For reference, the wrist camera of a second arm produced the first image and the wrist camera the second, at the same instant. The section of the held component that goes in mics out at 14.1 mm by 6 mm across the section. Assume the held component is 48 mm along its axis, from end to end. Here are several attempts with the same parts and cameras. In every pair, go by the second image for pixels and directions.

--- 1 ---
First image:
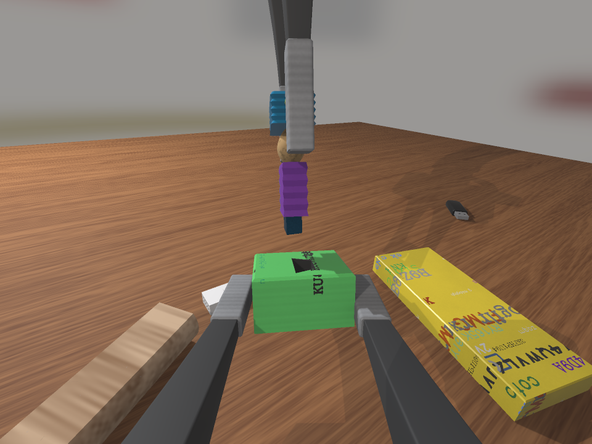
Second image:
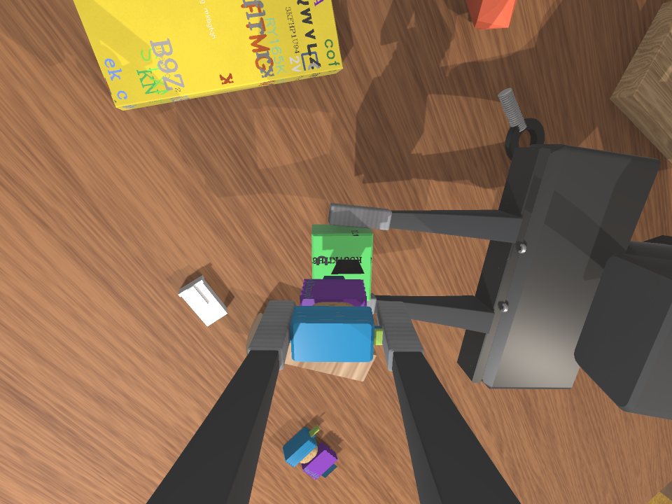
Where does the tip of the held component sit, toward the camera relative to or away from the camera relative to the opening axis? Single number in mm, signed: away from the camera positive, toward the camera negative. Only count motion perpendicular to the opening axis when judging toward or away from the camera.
1
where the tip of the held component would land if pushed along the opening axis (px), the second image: (332, 272)
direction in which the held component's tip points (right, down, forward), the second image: [0.01, -0.31, 0.95]

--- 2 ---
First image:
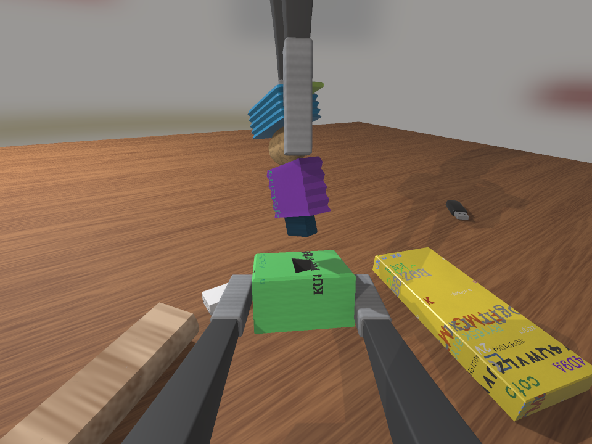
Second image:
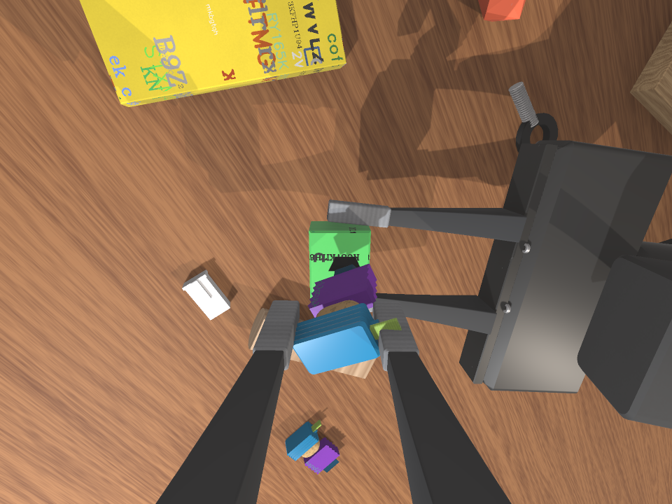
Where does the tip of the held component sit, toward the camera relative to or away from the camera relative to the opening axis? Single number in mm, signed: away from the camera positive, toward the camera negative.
0
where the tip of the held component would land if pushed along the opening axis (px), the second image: (345, 263)
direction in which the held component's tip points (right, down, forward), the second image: [0.11, -0.46, 0.88]

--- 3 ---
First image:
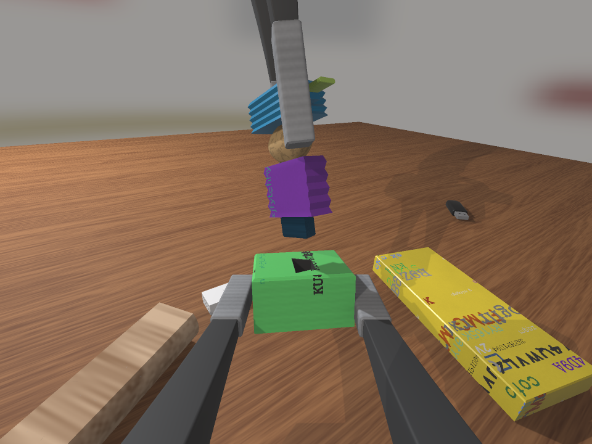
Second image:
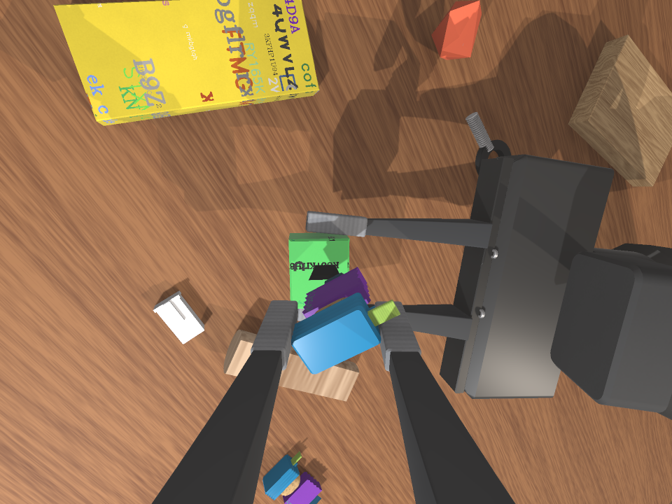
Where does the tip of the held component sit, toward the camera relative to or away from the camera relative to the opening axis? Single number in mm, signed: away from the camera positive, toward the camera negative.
2
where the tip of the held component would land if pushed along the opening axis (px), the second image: (333, 274)
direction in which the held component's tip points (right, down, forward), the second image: [0.01, -0.31, 0.95]

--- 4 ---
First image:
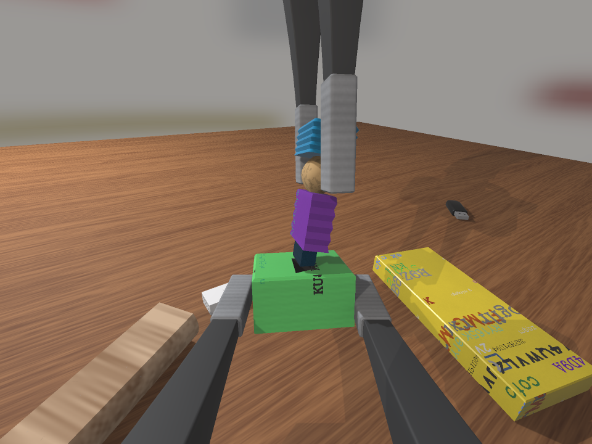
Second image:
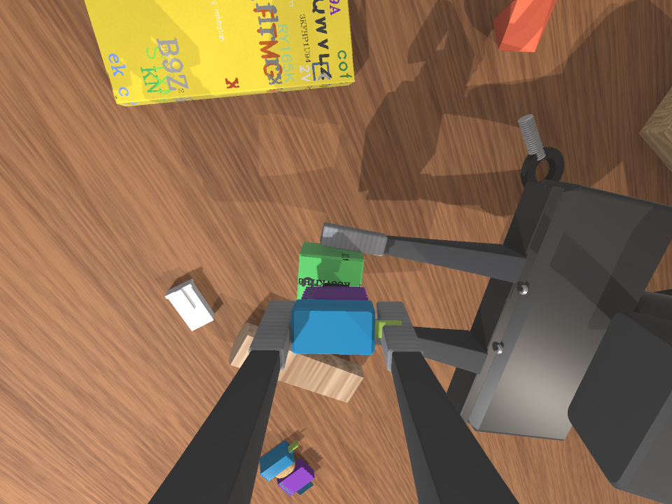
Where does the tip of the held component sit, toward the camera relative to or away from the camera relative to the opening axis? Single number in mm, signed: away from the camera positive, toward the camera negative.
0
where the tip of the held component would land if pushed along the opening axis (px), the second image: (335, 290)
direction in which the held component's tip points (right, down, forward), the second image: [0.02, -0.14, 0.99]

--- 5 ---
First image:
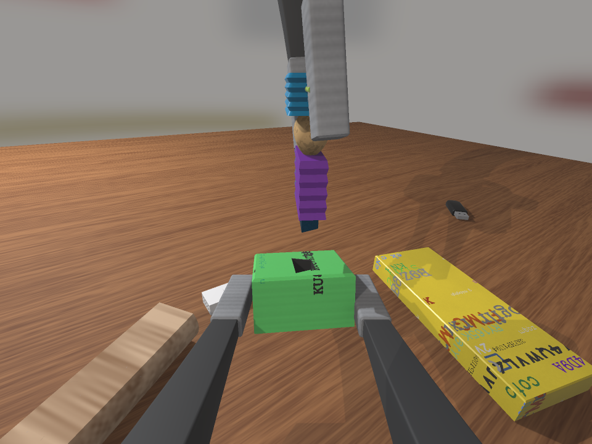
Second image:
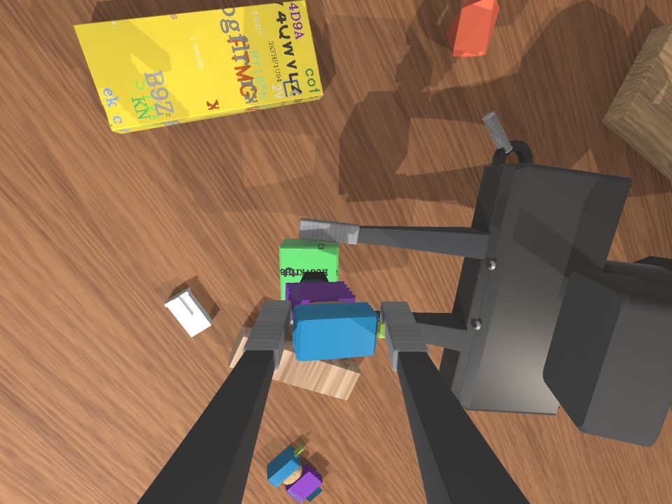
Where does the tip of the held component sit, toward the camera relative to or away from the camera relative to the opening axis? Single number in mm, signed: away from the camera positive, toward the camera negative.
-2
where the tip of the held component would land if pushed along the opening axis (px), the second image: (314, 275)
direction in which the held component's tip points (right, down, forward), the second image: [-0.24, -0.24, 0.94]
